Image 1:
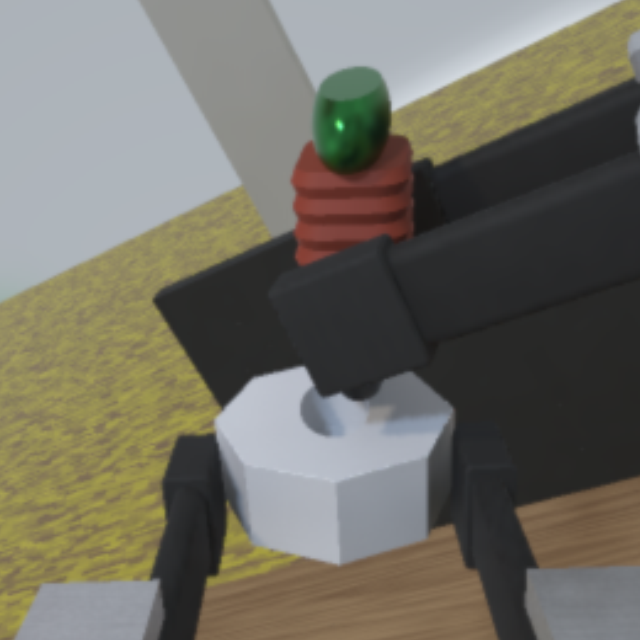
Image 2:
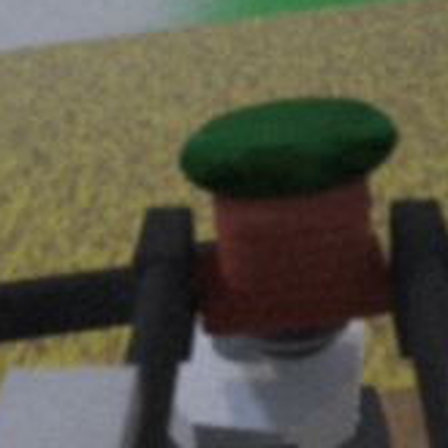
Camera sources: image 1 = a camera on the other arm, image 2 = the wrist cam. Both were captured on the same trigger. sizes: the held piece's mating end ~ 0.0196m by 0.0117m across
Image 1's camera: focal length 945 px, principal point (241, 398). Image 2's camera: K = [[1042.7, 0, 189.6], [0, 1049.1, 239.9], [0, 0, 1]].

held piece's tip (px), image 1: (360, 384)
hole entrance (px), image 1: (334, 407)
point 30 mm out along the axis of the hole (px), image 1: (326, 243)
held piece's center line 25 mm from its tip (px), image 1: (356, 249)
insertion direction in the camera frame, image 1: [0.09, 0.87, 0.48]
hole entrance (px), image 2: (266, 334)
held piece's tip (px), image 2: (294, 343)
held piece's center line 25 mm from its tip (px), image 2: (291, 248)
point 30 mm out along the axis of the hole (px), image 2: (258, 219)
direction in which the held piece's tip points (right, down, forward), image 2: [0.09, 0.66, 0.74]
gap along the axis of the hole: 2 mm
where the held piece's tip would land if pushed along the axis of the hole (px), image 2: (294, 350)
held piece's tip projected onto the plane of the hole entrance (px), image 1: (361, 395)
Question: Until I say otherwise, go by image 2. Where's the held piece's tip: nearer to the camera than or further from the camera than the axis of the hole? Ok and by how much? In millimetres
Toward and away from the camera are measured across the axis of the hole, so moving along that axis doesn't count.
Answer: 4 mm nearer
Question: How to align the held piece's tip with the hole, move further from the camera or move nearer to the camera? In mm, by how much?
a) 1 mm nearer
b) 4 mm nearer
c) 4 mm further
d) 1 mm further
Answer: c
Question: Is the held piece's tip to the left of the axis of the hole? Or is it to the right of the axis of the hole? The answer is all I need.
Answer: right
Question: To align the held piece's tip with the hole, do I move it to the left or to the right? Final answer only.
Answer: left
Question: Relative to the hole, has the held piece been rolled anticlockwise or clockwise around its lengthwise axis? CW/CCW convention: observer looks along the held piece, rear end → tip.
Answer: clockwise
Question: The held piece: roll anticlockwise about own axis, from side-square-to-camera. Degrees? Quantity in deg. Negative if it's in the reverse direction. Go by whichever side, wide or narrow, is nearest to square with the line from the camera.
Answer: +7
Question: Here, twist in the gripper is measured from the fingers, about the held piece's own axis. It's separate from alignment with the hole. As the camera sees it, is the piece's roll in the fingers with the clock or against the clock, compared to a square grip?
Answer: against the clock
